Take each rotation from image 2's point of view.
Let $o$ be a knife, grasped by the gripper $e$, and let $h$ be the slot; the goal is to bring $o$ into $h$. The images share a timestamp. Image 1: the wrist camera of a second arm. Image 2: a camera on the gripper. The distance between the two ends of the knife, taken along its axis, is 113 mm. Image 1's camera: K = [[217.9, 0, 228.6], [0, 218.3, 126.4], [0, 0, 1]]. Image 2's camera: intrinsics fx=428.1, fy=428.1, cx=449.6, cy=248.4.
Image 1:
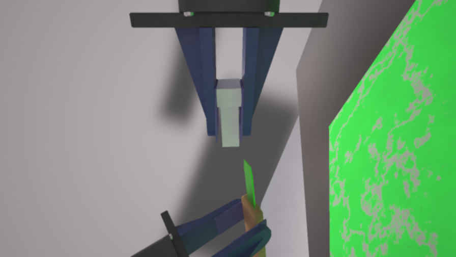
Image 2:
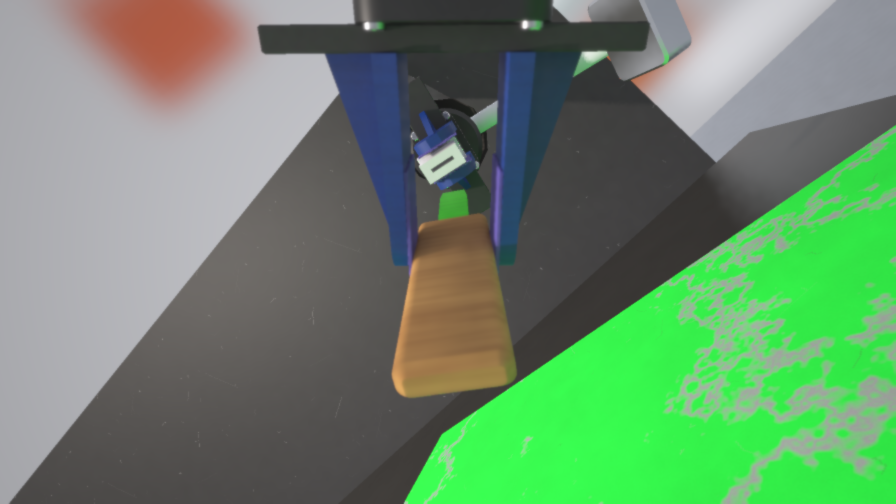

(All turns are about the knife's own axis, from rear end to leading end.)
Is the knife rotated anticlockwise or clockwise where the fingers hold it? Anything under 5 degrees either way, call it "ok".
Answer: Anticlockwise
